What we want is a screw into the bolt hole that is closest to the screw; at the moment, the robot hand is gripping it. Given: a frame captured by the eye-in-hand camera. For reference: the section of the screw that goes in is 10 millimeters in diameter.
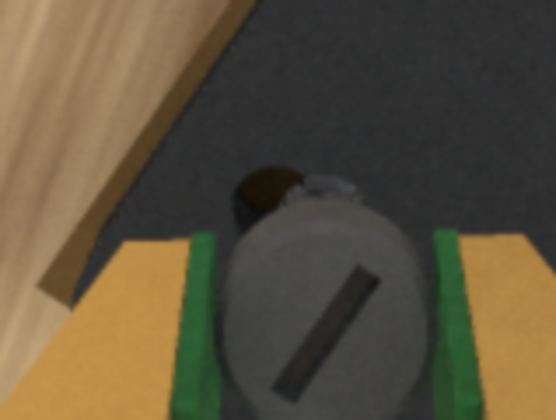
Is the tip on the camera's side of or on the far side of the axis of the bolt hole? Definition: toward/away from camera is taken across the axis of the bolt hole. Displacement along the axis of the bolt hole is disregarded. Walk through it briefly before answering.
Tip at (323, 217), bolt hole at (275, 209)
Gap along the axis ≈ 22.0 mm
Pushed straight in, it lands at (323, 165)
Its miss has a component of 46.4 px towards the camera
Scale that way ≈ 7.9 px/mm
Offset = 46.4 / 7.9 = 5.9 mm
Answer: Camera's side

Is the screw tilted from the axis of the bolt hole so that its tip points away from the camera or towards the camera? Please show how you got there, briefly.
If it were straight, the screw would be seen about 16° from end-on
It's seen about 12° from end-on
Its rear end leans 16 - 12 = 4° towards the camera, so its tip points away from the camera
Answer: Away

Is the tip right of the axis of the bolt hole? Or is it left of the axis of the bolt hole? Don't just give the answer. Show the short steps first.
Tip at (323, 217), bolt hole at (275, 209)
Gap along the axis ≈ 22.0 mm
Pushed straight in, it lands at (323, 165)
Its miss has a component of 46.1 px right
Scale that way ≈ 8.16 px/mm
Offset = 46.1 / 8.16 = 5.6 mm
Answer: Right

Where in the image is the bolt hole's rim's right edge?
(320, 212)

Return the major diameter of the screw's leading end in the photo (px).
87 px

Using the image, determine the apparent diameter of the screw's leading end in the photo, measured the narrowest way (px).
85 px

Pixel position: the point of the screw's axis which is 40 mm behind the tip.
(325, 317)

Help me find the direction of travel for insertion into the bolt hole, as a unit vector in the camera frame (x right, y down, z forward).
[0.00, -0.18, 0.98]

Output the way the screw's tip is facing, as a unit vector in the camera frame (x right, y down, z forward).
[0.00, -0.12, 0.99]

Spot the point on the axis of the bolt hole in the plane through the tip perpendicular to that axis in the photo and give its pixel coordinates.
(269, 265)
